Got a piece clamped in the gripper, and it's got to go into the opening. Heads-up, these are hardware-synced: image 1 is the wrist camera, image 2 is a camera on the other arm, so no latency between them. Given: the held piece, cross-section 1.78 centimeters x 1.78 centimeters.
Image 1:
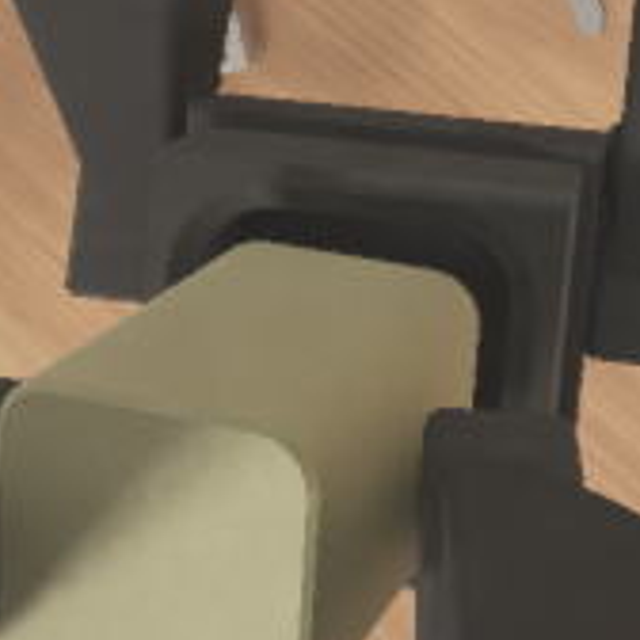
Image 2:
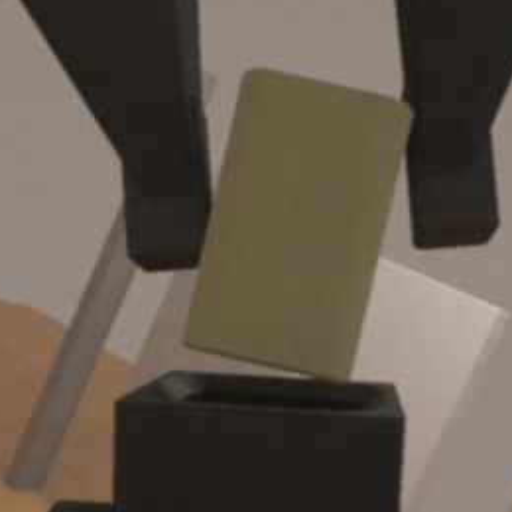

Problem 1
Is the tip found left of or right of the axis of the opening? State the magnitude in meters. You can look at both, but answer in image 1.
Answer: Right, 0.0005 m
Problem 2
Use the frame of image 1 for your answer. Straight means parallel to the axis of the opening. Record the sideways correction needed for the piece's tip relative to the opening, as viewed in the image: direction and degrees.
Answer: Left, 10°
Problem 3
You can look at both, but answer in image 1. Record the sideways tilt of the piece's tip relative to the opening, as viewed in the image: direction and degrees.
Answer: Right, 10°
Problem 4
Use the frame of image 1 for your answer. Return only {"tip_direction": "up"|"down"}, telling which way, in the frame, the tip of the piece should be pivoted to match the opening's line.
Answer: {"tip_direction": "down"}
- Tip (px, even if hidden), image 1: (341, 385)
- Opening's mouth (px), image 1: (341, 377)
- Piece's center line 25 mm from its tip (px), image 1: (176, 538)
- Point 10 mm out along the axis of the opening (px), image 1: (312, 417)
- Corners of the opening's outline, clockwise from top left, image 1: (198, 204), (514, 239), (484, 551), (177, 507)
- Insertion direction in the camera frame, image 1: [0.19, -0.14, 0.97]
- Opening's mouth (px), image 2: (272, 390)
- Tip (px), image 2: (269, 366)
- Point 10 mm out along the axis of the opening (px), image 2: (277, 299)
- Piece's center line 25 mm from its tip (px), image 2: (321, 140)
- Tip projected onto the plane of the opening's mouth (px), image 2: (268, 390)
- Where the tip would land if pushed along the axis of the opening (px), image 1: (348, 374)
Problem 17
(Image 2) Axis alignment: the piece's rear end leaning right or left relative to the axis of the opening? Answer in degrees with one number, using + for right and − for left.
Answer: 10
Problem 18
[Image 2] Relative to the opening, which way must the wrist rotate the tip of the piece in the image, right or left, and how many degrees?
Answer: Right, 10 degrees
